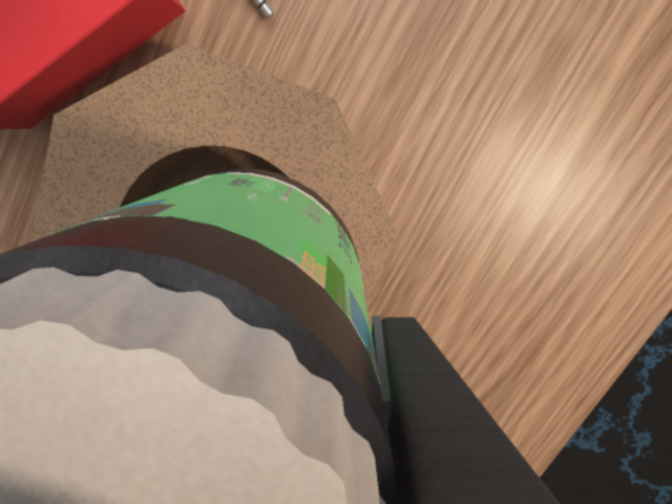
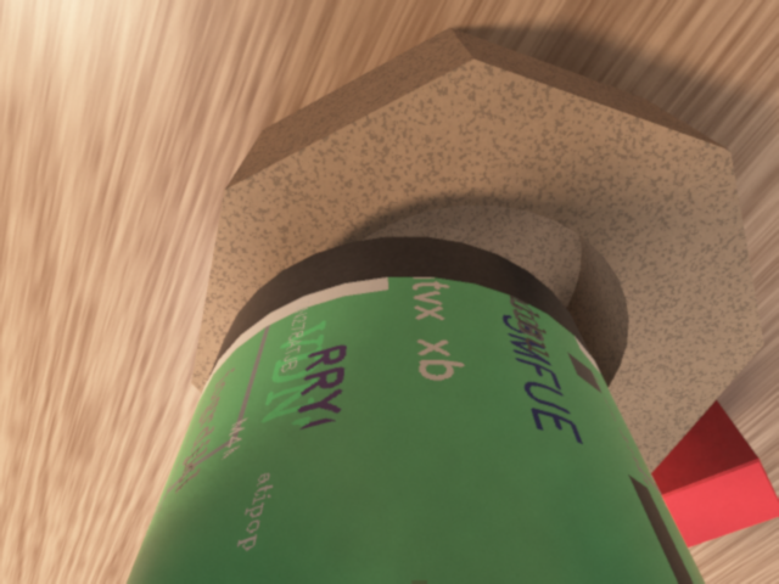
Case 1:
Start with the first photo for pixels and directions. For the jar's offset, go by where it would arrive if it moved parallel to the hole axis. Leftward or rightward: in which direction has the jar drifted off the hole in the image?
Rightward

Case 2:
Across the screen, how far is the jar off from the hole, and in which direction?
13.0 mm to the right

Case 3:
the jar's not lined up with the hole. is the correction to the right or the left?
to the left

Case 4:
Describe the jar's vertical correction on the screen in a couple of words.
Move it up

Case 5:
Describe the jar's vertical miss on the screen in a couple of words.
Too far down
